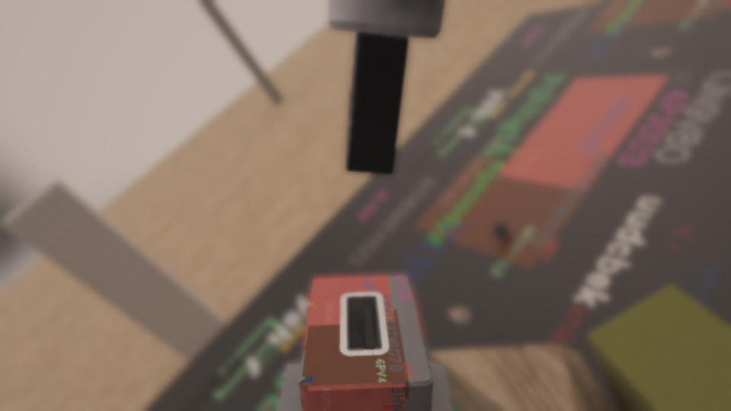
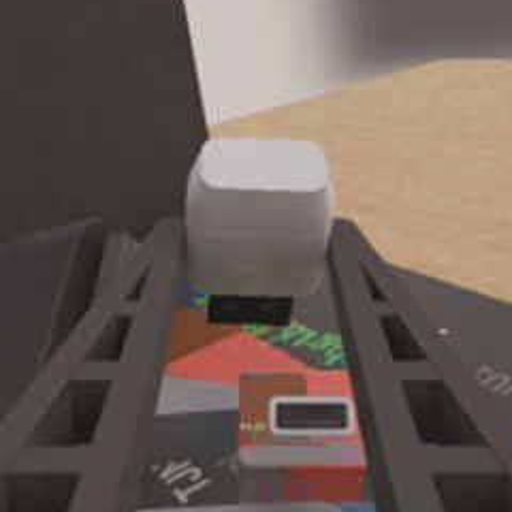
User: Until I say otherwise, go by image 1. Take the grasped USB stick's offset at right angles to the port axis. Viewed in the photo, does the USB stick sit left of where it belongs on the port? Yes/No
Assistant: No
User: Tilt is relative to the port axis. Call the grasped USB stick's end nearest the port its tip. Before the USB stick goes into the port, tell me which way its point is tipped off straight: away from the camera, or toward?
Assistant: Toward
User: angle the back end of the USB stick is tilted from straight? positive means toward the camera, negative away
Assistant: -4°
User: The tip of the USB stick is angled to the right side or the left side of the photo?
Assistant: It is angled to the left side.
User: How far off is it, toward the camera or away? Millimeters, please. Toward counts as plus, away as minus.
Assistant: +11 mm
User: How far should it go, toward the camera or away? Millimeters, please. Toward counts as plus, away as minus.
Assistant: -11 mm
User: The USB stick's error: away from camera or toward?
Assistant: Toward the camera.
